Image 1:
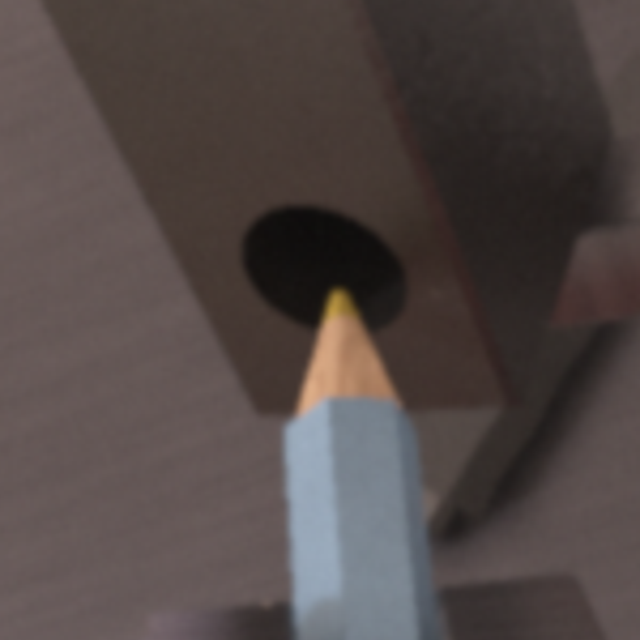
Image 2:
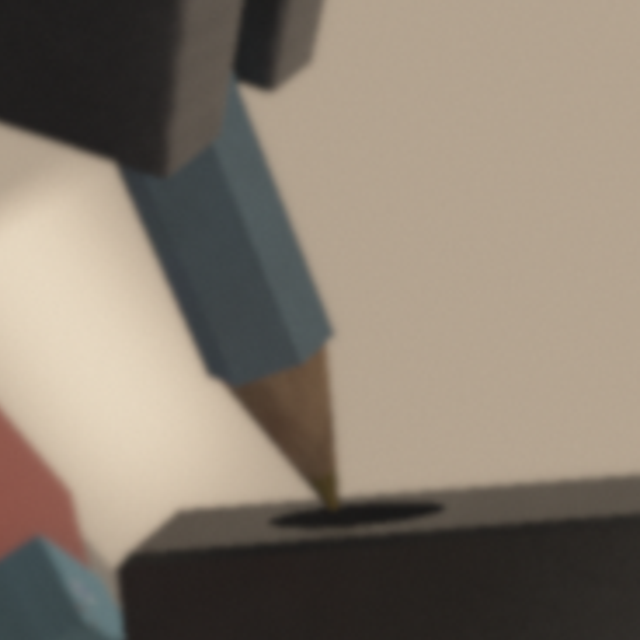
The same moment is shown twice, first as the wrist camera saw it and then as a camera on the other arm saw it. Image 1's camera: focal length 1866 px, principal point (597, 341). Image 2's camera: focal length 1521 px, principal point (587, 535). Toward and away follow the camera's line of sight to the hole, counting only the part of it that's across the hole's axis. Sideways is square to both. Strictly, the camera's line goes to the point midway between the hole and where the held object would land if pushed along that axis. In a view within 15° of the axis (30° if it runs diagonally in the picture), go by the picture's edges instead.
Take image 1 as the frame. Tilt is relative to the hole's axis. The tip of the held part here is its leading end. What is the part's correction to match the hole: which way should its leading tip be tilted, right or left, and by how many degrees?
Right, 23 degrees

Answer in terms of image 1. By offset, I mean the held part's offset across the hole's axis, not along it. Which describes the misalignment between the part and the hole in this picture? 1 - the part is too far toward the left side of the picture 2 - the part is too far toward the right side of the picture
2

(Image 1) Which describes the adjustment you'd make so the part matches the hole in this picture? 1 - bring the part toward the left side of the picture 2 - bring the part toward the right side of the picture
1
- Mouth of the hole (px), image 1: (324, 272)
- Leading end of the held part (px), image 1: (339, 295)
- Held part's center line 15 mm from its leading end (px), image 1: (355, 489)
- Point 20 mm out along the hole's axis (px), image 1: (216, 498)
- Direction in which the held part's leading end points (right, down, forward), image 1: [-0.15, -0.80, 0.58]
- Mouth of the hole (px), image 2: (357, 514)
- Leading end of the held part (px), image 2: (334, 506)
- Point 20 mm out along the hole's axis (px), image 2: (329, 196)
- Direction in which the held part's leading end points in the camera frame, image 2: [0.28, 0.85, 0.45]
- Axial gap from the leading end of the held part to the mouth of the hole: 0.7 mm
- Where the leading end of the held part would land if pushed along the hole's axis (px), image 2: (335, 517)
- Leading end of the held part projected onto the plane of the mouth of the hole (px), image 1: (343, 287)

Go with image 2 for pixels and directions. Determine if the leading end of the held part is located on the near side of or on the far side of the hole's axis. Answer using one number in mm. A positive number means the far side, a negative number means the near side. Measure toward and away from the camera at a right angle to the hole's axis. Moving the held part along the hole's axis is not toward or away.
-0.8

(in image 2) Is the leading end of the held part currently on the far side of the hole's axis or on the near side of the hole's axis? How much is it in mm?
0.8 mm to the near side

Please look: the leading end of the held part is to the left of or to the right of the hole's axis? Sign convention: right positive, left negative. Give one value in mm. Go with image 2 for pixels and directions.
-1.4

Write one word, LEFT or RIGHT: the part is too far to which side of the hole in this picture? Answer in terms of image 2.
LEFT
